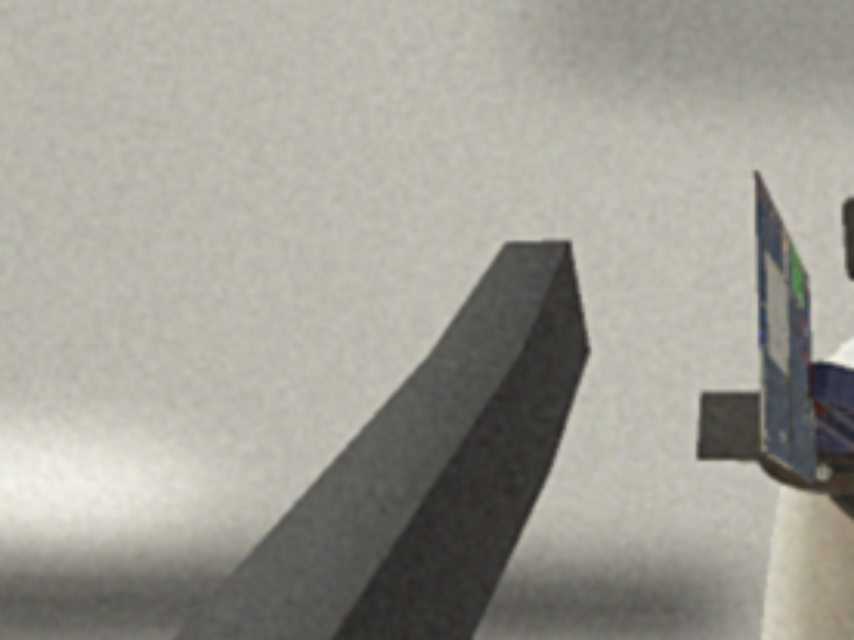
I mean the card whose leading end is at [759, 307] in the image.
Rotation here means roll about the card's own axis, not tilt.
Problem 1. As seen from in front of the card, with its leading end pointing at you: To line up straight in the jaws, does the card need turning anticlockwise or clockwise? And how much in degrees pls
Clockwise, 4°
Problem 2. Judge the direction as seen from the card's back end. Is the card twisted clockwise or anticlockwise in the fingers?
Clockwise
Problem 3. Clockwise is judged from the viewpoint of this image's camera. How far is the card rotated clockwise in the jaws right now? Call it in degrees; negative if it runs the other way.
-4
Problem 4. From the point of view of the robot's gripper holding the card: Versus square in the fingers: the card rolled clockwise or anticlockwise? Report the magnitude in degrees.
Clockwise, 4°
